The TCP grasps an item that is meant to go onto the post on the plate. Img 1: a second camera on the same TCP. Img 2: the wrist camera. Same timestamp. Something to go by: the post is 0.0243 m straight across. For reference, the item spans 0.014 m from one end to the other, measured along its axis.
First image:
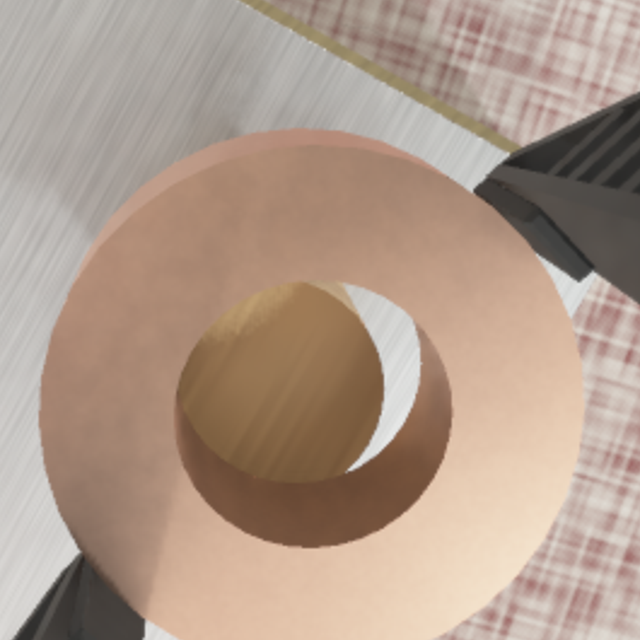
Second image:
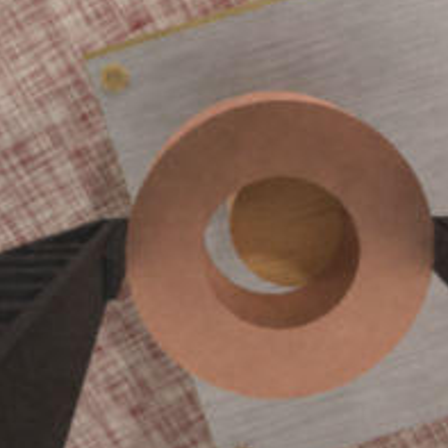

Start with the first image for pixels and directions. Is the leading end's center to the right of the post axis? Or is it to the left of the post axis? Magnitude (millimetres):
right, 4 mm
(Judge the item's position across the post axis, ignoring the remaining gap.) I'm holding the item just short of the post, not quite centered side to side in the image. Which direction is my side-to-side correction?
Leftward.
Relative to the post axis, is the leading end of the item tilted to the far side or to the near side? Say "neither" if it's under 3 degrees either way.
neither
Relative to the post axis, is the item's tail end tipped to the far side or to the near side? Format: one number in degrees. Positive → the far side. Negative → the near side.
1
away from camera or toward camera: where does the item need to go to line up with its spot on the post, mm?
away from camera, 2 mm
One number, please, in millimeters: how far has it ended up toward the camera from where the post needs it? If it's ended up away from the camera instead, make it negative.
+2 mm
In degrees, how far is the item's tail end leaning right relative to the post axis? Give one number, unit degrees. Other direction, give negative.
0
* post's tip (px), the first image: [268, 391]
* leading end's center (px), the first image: [298, 366]
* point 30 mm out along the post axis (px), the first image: [292, 519]
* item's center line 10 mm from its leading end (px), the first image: [308, 400]
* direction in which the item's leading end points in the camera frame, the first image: [-0.04, -0.15, 0.99]
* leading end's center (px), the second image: [272, 226]
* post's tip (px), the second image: [295, 224]
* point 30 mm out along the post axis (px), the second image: [323, 292]
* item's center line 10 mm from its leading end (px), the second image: [278, 245]
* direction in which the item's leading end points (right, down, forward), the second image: [-0.03, -0.13, 0.99]
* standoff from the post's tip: 1 mm
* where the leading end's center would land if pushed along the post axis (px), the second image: [272, 224]
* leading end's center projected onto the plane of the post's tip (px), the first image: [297, 362]
